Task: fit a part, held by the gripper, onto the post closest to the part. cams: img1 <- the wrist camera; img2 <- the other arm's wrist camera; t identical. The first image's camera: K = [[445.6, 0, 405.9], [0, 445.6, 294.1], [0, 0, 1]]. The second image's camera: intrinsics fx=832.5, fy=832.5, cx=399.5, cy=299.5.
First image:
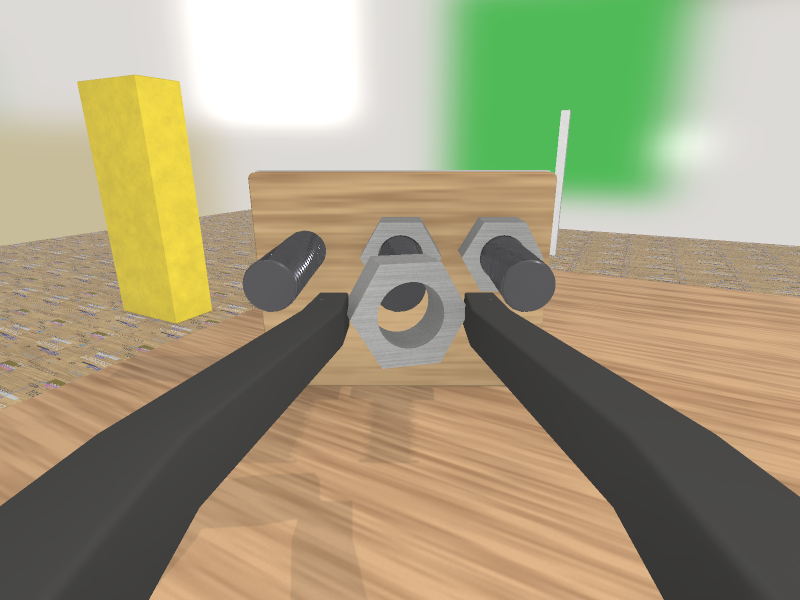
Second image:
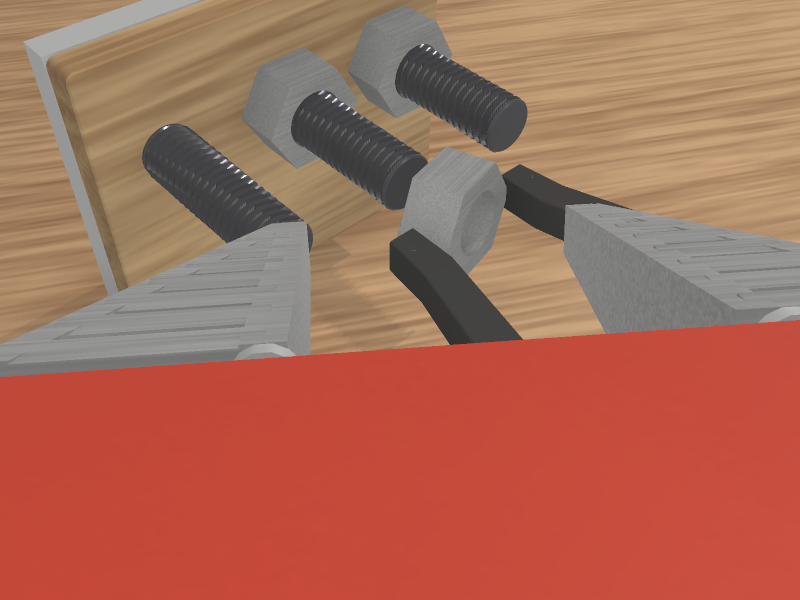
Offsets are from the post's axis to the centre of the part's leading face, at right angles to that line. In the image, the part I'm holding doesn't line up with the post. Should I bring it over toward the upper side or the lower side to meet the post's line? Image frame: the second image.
upper
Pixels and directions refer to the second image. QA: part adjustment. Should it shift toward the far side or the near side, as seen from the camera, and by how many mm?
Near side, 1.7 mm
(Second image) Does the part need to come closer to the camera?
Yes.
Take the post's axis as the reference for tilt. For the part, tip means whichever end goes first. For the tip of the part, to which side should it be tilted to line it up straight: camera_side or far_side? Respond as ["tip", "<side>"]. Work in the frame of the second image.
["tip", "far_side"]
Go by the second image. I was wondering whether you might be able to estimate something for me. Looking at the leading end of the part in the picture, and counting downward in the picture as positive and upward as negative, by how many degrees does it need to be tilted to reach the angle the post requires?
-13°
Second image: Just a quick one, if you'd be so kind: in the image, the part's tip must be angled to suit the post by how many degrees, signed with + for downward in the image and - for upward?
-13°
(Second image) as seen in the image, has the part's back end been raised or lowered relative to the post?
it's been raised.
